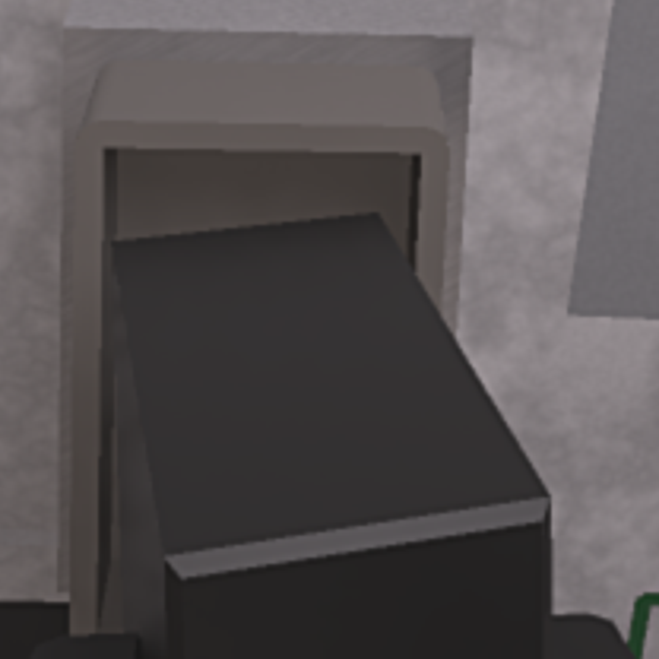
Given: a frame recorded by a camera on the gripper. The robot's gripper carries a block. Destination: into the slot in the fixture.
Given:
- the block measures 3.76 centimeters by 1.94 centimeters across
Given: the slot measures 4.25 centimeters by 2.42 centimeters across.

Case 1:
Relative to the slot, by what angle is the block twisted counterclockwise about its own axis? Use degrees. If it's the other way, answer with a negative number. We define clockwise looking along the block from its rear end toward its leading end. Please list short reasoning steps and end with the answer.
Across its leading end, its midline runs from (128, 490) to (370, 454)
Matched to the slot, that would run from (128, 484) to (370, 460)
So it's rolled about 3° counterclockwise
Answer: +3
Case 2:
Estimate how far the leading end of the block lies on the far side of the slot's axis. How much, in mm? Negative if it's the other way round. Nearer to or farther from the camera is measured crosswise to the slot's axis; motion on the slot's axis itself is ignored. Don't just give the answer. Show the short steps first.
Leading end at (251, 472), slot at (255, 403)
Gap along the axis ≈ 8.9 mm
Pushed straight in, it lands at (255, 401)
Its miss has a component of 2.6 px toward the camera
Scale that way ≈ 11.6 px/mm
Offset = 2.6 / 11.6 = 0.2 mm
Answer: -0.2
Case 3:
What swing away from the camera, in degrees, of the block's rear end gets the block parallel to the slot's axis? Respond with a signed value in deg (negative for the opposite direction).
+7
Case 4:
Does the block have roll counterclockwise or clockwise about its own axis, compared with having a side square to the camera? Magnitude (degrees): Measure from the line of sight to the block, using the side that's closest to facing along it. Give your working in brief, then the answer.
Across its leading end, its midline runs from (128, 490) to (370, 454)
Square to the camera, that would run from (132, 517) to (366, 428)
So it's rolled about 14° clockwise
Answer: 14° clockwise
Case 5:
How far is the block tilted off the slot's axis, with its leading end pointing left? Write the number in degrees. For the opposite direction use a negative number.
+10
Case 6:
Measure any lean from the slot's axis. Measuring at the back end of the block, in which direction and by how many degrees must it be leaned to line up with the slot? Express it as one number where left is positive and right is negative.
+10°
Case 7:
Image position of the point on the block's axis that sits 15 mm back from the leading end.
(285, 591)
